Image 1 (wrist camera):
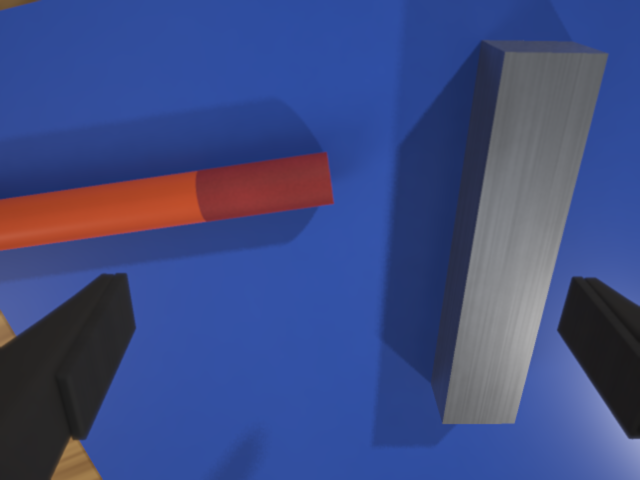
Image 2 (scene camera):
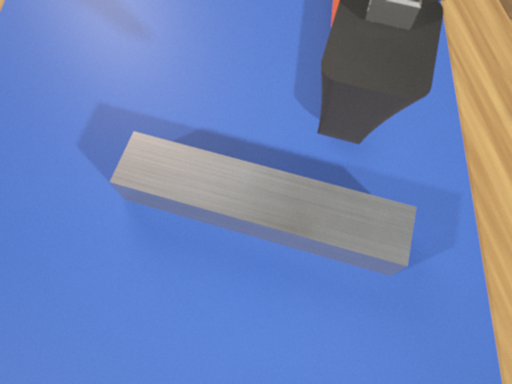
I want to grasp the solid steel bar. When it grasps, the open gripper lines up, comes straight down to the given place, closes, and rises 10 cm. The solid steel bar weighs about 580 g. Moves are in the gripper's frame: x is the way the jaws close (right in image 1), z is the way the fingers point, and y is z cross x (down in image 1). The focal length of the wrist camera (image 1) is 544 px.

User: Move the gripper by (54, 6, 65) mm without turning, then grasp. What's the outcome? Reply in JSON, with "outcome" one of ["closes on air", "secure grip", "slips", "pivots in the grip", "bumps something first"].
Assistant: {"outcome": "secure grip"}

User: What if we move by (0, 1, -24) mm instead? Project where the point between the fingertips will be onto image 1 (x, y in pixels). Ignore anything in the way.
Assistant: (360, 387)

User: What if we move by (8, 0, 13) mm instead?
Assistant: (381, 270)

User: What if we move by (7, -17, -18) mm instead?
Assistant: (404, 277)

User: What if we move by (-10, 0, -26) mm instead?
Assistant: (299, 391)

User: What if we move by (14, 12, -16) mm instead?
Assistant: (423, 398)

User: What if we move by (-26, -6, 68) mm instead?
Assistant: (252, 162)

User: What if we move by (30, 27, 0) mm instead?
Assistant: (472, 398)

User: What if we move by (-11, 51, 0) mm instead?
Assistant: (295, 470)
